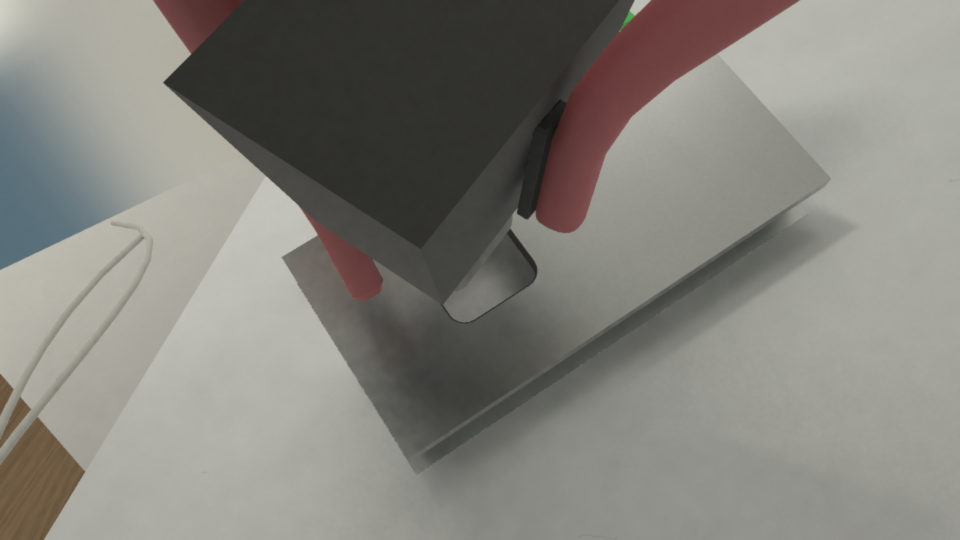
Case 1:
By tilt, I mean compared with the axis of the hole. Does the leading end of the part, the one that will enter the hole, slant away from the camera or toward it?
toward

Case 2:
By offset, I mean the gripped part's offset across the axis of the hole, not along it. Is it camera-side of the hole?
Yes.

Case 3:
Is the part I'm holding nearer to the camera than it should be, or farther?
It's nearer than it should be.

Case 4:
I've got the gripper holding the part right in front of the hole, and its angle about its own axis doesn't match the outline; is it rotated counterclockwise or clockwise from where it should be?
It's rotated 21° counterclockwise from where it should be.

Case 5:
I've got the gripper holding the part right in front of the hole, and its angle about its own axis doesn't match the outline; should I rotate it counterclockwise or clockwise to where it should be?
Rotate it 21° clockwise.

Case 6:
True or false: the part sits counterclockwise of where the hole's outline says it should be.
True.

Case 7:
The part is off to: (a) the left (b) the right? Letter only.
a

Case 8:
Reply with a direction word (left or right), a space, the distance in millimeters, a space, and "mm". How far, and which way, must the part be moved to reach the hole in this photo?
right 4.9 mm

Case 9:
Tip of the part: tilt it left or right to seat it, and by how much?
Right by 2°

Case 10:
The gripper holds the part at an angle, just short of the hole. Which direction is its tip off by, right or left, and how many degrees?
Left, 2 degrees
